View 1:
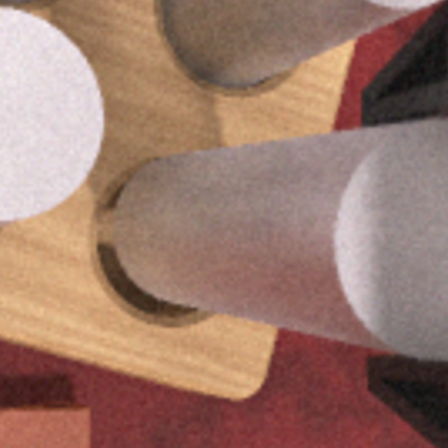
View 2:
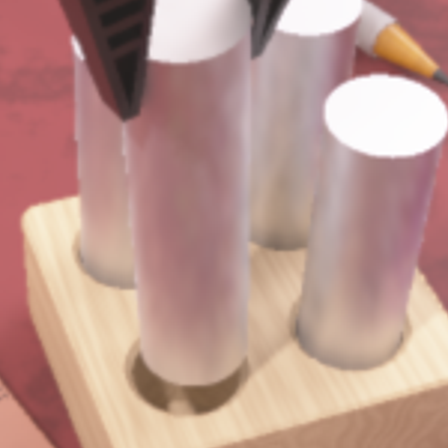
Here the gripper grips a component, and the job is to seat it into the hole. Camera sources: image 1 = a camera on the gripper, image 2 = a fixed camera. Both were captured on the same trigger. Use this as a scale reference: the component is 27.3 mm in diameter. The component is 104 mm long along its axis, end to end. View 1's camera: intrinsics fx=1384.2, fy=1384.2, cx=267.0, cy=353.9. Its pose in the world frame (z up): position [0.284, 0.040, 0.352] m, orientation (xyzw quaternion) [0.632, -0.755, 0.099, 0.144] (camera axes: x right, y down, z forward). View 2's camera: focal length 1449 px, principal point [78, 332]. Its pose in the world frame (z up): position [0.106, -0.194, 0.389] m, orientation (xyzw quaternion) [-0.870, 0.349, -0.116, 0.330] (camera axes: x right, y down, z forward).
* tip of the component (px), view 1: [185, 229]
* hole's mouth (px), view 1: [172, 242]
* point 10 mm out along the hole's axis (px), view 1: [187, 239]
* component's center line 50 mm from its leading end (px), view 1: [280, 233]
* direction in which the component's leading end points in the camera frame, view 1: [-0.34, -0.10, 0.94]
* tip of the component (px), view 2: [194, 342]
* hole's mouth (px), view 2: [186, 367]
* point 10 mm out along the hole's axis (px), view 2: [187, 342]
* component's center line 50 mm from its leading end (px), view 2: [189, 206]
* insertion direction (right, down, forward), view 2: [0.03, 0.65, 0.76]
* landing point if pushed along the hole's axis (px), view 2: [193, 364]
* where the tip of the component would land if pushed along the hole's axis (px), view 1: [172, 231]
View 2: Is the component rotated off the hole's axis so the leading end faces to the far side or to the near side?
far side
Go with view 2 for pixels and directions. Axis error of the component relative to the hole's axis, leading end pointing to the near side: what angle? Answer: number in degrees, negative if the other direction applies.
-2
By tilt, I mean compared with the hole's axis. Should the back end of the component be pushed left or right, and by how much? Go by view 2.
Right, 3°
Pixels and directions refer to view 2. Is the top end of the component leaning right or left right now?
Left
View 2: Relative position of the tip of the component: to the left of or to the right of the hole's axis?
right
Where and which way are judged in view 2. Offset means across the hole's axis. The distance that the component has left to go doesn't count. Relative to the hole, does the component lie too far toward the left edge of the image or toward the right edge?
It lies too far toward the right edge.
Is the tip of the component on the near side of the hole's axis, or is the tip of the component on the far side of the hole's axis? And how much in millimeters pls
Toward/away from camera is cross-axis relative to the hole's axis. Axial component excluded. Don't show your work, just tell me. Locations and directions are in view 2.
far side, 1.2 mm
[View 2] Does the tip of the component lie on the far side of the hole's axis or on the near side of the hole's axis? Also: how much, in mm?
far side, 1.2 mm
